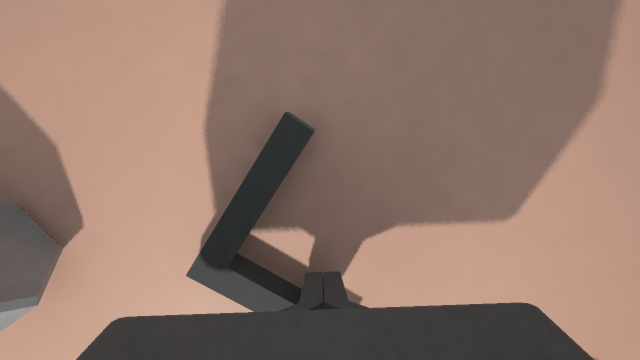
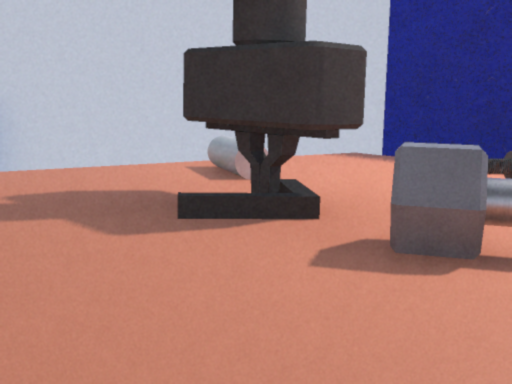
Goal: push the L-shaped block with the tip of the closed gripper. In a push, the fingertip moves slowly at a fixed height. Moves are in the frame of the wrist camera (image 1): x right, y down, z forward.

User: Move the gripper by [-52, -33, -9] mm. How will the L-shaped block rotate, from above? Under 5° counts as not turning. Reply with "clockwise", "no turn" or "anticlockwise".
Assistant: no turn
